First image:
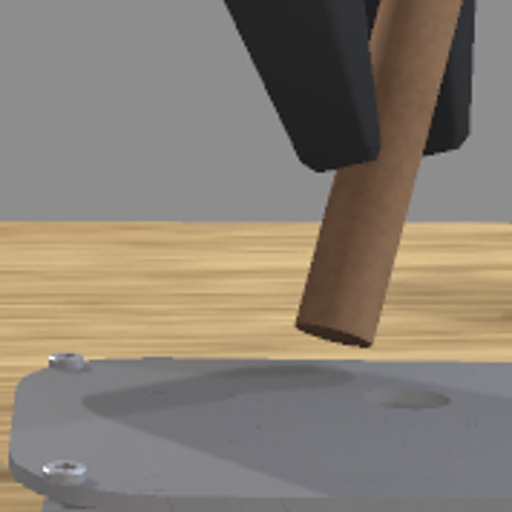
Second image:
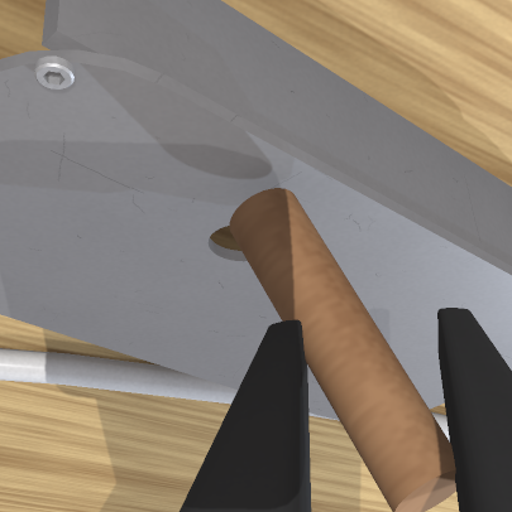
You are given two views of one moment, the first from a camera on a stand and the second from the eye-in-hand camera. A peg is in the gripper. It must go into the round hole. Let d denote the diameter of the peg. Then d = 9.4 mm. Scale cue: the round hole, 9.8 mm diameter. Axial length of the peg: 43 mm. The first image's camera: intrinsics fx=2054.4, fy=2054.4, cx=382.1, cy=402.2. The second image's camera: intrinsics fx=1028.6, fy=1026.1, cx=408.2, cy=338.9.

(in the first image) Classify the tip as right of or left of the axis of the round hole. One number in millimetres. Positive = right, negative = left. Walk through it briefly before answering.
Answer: Tip at (333, 335), round hole at (406, 398)
Gap along the axis ≈ 4.5 mm
Pushed straight in, it lands at (331, 373)
Its miss has a component of 76.1 px left
Scale that way ≈ 8.73 px/mm
Offset = 76.1 / 8.73 = 8.7 mm
Final answer: -8.7
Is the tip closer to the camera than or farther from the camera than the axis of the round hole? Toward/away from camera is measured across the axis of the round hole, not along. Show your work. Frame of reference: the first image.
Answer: The first image: tip at (333, 335), round hole at (406, 398)
The second image: tip at (263, 214), round hole at (243, 243)
Let g be the gap along the axis, d the offset away from the first image's camera, and s the offset to the right in the first image
s ≈ -8.7 mm
In the first image it looks 6.9 mm out along the axis: 0.97 g + 0.23 d = 6.9
In the second image it looks 2.6 mm across the axis (right is positive): 0.75 d + 0.66 s = 2.6
Solving: g = 4.5 mm, d = 11.1 mm
Final answer: Farther
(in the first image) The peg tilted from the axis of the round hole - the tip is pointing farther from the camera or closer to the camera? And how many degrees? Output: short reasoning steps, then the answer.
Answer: If it were straight, the peg would be seen about 78° from end-on
It's seen about 99° from end-on
Its tail end leans 99 - 78 = 21° farther from the camera, so its tip points closer to the camera
Final answer: Closer, 21°
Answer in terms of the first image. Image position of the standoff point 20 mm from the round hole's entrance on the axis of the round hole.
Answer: (416, 221)
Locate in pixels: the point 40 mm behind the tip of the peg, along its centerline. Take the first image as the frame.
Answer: (417, 15)
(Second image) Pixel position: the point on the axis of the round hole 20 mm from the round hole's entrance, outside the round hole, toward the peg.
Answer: (245, 371)
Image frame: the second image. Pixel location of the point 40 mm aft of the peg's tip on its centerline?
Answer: (418, 471)
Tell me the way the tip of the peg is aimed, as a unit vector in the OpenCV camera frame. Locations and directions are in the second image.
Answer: [-0.49, -0.77, 0.42]
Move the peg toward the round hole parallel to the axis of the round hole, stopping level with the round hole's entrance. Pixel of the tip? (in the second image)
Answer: (262, 185)
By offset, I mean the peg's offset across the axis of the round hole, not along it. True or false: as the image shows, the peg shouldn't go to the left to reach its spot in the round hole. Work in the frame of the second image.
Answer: False
